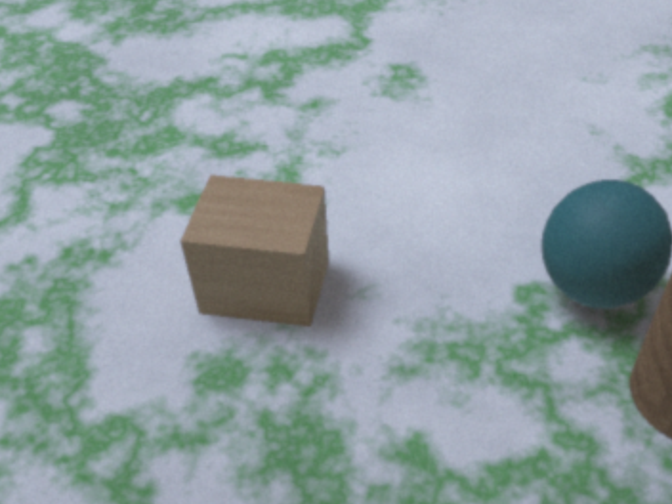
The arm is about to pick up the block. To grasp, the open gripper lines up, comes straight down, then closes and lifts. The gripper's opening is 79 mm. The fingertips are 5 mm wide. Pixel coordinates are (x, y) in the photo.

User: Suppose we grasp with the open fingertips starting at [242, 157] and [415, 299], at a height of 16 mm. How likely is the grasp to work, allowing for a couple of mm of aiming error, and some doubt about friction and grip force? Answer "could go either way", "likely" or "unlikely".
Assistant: unlikely
